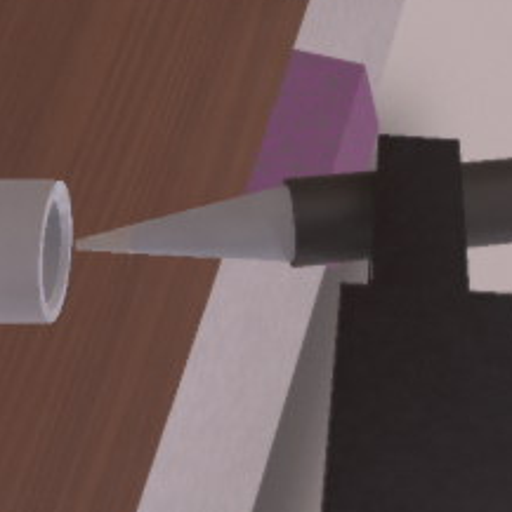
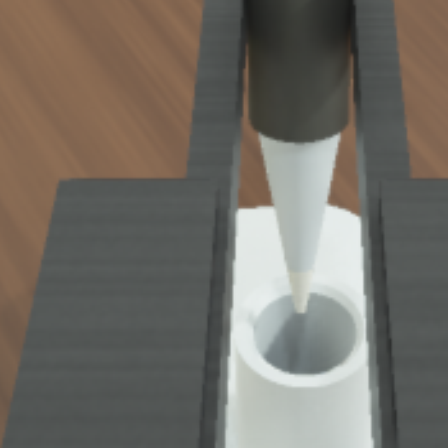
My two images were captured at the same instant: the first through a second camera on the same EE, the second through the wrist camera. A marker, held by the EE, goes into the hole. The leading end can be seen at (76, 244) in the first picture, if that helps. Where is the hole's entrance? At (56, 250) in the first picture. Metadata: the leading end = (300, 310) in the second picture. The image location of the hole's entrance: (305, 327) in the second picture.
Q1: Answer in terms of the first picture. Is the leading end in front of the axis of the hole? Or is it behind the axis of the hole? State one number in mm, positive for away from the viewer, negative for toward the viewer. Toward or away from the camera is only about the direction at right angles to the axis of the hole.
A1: 0
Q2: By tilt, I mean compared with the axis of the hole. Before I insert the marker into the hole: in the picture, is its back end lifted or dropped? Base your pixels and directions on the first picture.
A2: Lifted
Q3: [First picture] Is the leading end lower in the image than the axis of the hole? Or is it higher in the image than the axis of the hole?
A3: Higher
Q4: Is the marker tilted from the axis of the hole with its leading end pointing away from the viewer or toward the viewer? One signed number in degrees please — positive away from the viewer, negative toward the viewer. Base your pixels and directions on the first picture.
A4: -8
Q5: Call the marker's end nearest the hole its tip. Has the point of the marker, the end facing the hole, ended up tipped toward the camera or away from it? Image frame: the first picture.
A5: Toward the camera
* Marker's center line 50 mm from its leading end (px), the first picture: (435, 208)
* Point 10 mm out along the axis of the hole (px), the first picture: (133, 251)
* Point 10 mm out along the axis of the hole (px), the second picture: (305, 271)
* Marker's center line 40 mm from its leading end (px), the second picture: (298, 33)
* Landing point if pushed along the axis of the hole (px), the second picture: (300, 324)
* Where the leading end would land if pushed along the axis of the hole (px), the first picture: (57, 244)
